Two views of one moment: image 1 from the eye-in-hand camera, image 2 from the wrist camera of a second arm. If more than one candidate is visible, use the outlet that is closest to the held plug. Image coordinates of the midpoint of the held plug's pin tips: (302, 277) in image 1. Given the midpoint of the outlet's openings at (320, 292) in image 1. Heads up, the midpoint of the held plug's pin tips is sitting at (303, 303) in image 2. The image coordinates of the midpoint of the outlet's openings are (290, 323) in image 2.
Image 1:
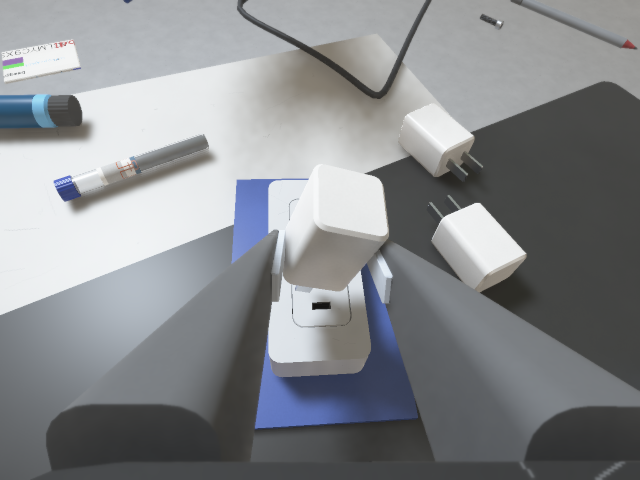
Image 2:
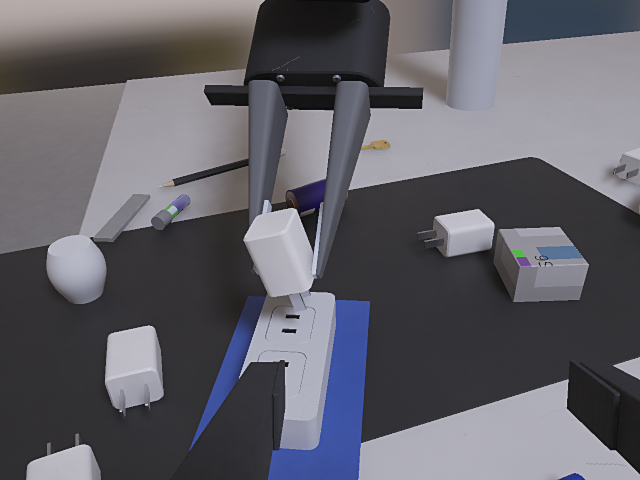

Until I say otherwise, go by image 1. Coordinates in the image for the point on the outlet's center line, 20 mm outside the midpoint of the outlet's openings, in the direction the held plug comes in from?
(322, 271)
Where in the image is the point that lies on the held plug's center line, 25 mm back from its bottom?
(322, 246)
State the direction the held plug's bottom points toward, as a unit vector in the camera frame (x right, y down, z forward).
[-0.33, 0.53, 0.78]
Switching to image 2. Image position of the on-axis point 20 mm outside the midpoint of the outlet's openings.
(288, 296)
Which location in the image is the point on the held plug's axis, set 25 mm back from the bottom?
(288, 267)
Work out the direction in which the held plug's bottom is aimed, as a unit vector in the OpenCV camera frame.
[0.31, 0.83, 0.46]
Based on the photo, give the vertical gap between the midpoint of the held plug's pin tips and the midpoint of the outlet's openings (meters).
0.0156
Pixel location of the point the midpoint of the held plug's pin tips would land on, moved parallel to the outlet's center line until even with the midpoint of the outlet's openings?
(305, 324)
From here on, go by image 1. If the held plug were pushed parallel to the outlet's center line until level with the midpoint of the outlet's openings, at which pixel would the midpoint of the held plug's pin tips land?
(301, 293)
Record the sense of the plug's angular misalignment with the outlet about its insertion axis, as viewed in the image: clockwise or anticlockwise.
clockwise
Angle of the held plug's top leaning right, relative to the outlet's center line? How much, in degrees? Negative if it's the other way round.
16
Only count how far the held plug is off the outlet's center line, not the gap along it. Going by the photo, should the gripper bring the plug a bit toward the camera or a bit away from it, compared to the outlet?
A bit away from the camera, 1.0 mm.
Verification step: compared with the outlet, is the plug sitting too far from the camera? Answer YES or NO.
NO
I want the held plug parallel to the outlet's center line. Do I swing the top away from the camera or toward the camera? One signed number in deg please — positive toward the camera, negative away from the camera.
1
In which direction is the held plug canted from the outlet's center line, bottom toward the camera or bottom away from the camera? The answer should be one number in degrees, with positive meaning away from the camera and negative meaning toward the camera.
-1
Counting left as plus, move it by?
-8.3 mm
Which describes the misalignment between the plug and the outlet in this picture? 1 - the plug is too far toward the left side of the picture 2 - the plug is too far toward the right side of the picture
1
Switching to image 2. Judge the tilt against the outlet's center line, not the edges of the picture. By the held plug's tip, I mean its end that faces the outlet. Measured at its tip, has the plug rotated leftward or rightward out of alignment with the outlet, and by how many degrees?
Rightward, 16°
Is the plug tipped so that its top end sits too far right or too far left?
left
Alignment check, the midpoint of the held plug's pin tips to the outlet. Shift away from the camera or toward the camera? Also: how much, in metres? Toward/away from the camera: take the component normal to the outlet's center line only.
0.0018 m away
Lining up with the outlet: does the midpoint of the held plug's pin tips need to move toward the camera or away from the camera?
away
